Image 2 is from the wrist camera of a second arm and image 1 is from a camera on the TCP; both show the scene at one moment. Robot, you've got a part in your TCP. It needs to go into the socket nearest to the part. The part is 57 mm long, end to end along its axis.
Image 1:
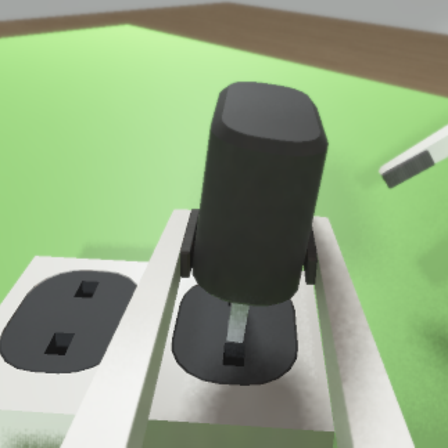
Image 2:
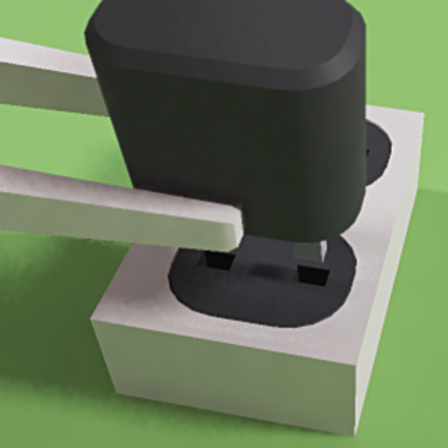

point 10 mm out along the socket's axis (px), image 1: [237, 293]
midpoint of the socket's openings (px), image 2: [263, 267]
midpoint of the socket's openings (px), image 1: [236, 324]
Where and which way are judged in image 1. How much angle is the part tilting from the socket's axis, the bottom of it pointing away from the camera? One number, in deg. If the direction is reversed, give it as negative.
0
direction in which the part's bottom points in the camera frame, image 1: [-0.14, 0.94, 0.32]
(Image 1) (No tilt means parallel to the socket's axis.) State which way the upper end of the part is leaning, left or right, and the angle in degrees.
Right, 6 degrees
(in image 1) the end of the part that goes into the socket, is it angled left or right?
left
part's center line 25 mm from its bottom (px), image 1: [250, 224]
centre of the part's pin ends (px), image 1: [236, 304]
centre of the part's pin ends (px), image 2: [261, 247]
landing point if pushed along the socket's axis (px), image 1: [236, 324]
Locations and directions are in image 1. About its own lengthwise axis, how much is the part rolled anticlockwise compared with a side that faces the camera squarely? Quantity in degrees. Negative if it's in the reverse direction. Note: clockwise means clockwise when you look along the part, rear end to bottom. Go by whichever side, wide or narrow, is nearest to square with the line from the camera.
+4
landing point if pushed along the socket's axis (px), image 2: [263, 267]
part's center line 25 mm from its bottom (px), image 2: [247, 163]
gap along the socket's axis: 0.63 cm
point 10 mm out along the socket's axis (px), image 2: [260, 234]
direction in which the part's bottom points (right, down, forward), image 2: [-0.01, 0.55, 0.83]
